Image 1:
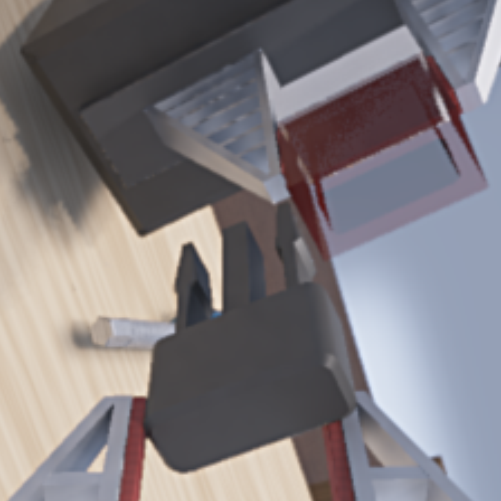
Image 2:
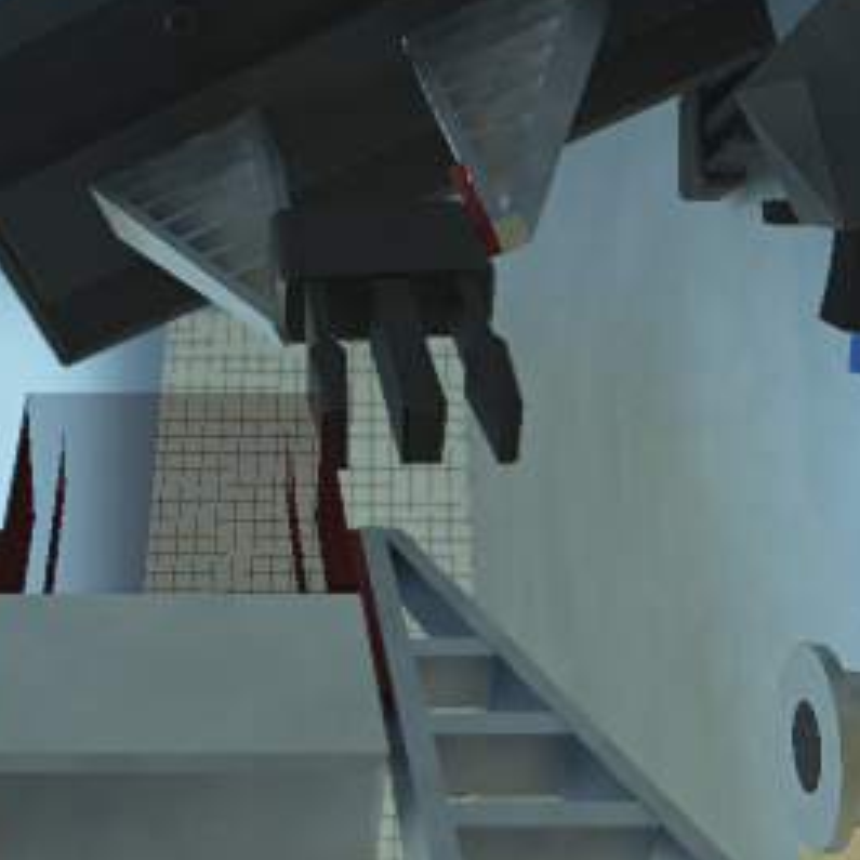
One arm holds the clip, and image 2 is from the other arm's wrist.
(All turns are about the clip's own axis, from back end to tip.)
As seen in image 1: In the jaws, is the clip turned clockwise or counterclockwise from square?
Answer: counterclockwise
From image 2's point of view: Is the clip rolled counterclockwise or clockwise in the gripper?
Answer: clockwise
